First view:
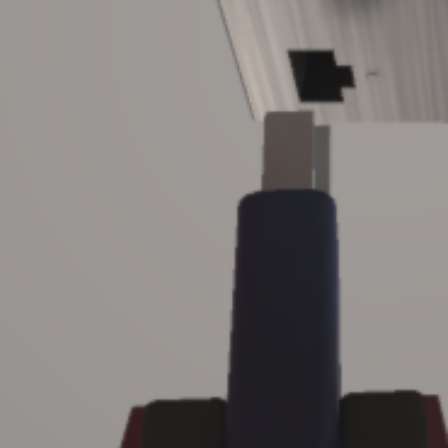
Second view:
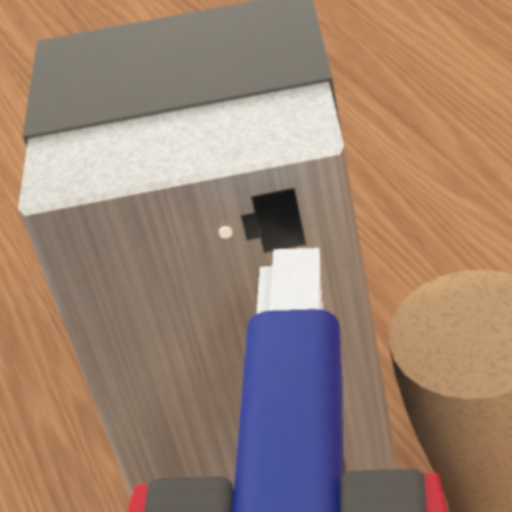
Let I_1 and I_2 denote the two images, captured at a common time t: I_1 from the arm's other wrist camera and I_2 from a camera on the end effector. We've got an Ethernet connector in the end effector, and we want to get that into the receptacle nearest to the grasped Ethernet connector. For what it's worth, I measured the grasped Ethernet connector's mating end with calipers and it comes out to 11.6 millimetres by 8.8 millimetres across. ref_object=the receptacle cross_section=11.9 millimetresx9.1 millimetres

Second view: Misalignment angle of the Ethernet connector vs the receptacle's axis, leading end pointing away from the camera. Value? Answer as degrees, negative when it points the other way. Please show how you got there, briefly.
Leading end at (298, 276)
30 mm back along its center line: (293, 441)
If it were straight, that would be at (324, 435)
The difference has a component of 1.1 px away from the camera
At about 5.18 px/mm, that's 1.1 / 5.18 = 0.2 mm
Its rear end leans asin(0.2 / 30) = 0° that way
Answer: 0
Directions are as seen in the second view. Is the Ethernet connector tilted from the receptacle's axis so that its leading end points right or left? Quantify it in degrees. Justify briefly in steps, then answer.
Leading end at (298, 276)
30 mm back along its center line: (293, 441)
If it were straight, that would be at (324, 435)
The difference has a component of 31.9 px left
At about 7.9 px/mm, that's 31.9 / 7.9 = 4.0 mm
Its rear end leans asin(4.0 / 30) = 8° that way, so its leading end points right
Answer: 8° right
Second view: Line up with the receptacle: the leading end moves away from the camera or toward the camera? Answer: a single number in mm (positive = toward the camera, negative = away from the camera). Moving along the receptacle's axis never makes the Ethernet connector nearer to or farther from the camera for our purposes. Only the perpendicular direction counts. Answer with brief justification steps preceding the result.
The second view: leading end at (298, 276), receptacle at (279, 221)
The first view: leading end at (291, 136), receptacle at (316, 76)
Let g be the gap along the axis, d the offset away from the second view's camera, and s the offset to the right in the second view
s ≈ 1.7 mm
In the second view it looks 8.6 mm out along the axis: 0.64 g + 0.77 d - 0.01 s = 8.6
In the first view it looks 8.8 mm out along the axis: 0.77 g - 0.62 d + 0.14 s = 8.8
Solving: g = 12.1 mm, d = 1.2 mm
Answer: +1.2
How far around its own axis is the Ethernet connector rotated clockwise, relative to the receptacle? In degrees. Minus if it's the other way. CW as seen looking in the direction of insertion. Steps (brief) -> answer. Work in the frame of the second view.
Across its leading end, its midline runs from (269, 278) to (328, 275)
Matched to the receptacle, that would run from (269, 280) to (328, 273)
So it's rolled about 5° clockwise
Answer: +5
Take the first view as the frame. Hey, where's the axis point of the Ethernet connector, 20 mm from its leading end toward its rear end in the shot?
(289, 259)
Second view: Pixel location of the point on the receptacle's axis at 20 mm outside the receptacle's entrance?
(292, 310)
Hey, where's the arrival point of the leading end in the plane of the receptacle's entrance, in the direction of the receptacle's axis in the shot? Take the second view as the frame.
(290, 225)
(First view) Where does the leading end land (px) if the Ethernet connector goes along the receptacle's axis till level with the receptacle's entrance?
(304, 71)
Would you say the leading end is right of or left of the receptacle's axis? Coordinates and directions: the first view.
Left
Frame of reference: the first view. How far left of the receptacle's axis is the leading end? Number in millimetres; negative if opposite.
+1.9
